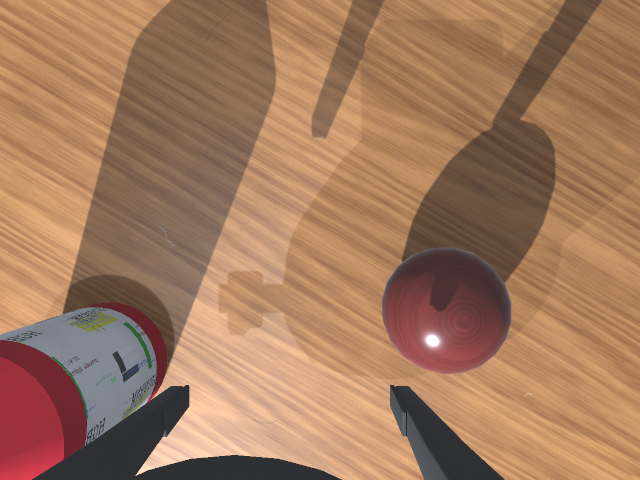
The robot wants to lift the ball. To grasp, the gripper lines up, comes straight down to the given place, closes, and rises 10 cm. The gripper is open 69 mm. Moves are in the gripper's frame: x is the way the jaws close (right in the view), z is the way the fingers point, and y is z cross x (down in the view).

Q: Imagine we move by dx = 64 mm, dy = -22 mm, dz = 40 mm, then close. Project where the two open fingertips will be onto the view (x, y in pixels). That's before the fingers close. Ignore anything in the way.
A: (364, 310) and (523, 310)

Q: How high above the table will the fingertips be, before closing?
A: 32 mm

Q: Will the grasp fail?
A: No
